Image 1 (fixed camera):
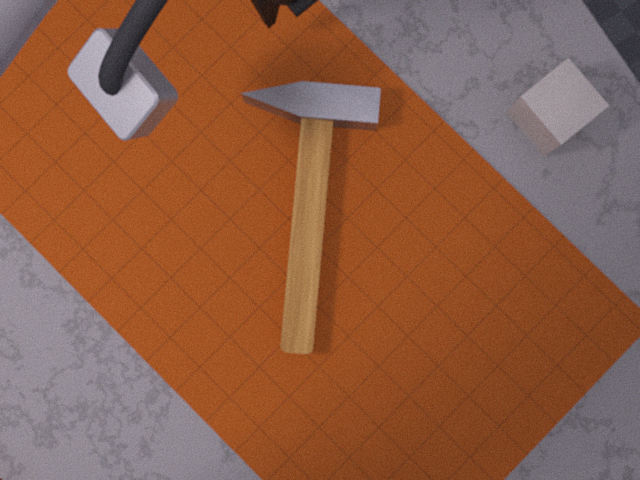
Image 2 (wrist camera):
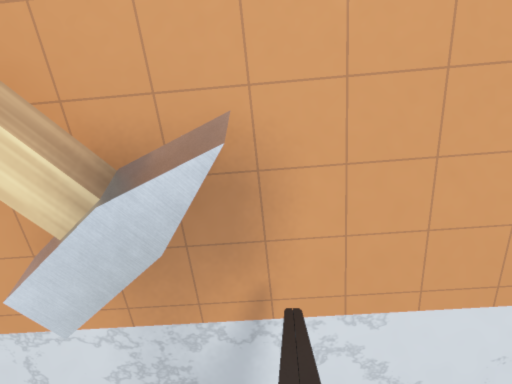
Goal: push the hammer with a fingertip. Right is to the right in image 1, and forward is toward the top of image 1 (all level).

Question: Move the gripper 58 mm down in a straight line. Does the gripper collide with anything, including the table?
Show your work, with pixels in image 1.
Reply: Path of the gripper's tip: (270, 24) to (274, 49)
Height above the table: 48 mm to -10 mm
After 49 mm, a finger hits the table at (276, 43).
Answer: Yes.
